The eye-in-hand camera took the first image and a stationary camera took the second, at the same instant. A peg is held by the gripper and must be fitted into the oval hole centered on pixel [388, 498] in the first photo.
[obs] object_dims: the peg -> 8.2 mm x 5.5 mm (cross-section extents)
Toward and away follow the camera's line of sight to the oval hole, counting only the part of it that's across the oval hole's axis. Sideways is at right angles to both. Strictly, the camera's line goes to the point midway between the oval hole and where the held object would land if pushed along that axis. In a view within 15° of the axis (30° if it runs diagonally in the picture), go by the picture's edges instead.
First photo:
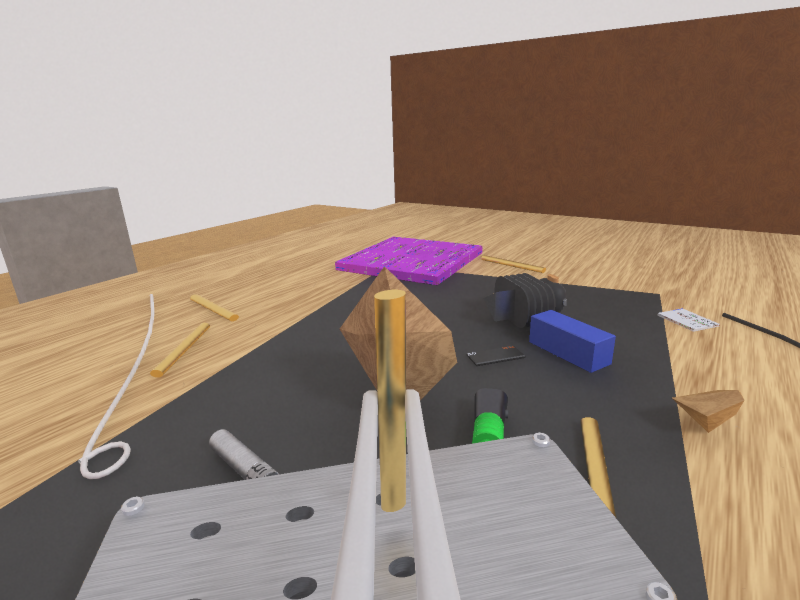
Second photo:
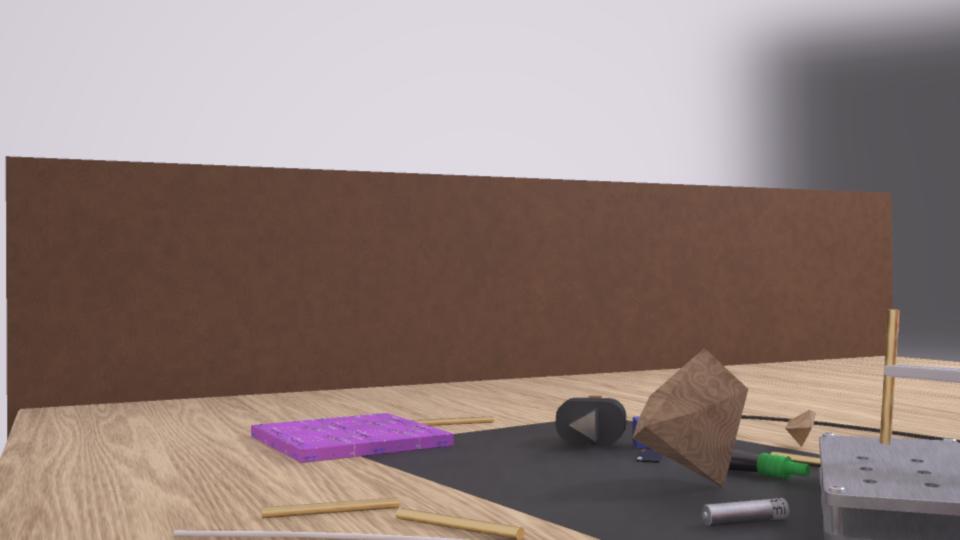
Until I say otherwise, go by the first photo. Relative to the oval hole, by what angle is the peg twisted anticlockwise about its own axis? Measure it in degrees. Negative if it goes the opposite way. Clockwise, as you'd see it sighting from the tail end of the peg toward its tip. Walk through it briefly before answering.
Across its tip, its midline runs from (381, 508) to (405, 499)
Matched to the oval hole, that would run from (380, 506) to (406, 502)
So it's rolled about 12° anticlockwise
So: 12
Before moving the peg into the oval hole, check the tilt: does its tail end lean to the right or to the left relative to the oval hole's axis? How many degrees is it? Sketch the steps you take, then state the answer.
Tip at (393, 504)
50 mm back along its center line: (391, 369)
If it were straight, that would be at (387, 362)
The difference has a component of 3.4 px to the right
At about 3.69 px/mm, that's 3.4 / 3.69 = 0.9 mm
Its tail end leans asin(0.9 / 50) = 1° that way, so its tip points to the left
So: Right, 1°
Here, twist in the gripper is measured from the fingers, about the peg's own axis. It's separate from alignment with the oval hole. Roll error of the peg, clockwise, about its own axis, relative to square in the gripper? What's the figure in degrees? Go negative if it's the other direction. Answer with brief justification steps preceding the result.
Across its tip, its midline runs from (381, 508) to (405, 499)
Square in the fingers, that would run from (380, 504) to (406, 503)
So it's rolled about 22° anticlockwise
So: -22
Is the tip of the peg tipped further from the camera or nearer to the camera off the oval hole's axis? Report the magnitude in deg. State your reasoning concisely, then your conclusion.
If it were straight, the peg would be seen about 45° from end-on
It's seen about 41° from end-on
Its tail end leans 45 - 41 = 4° nearer to the camera, so its tip points further from the camera
So: Further, 4°
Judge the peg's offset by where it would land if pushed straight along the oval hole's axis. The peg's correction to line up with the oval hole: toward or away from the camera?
Away
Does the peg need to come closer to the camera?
No.
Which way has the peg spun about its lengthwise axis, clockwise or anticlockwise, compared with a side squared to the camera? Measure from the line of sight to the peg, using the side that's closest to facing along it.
Anticlockwise
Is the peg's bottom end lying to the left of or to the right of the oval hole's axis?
Right
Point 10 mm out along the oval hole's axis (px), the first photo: (386, 475)
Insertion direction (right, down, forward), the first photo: [0.03, 0.93, 0.36]
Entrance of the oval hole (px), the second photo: (862, 457)
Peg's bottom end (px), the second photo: (885, 443)
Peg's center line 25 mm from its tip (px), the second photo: (888, 397)
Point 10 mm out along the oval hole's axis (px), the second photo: (862, 439)
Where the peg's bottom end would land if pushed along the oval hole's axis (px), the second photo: (885, 459)
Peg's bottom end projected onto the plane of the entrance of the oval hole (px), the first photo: (394, 524)
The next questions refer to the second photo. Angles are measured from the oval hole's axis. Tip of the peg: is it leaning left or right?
Left.
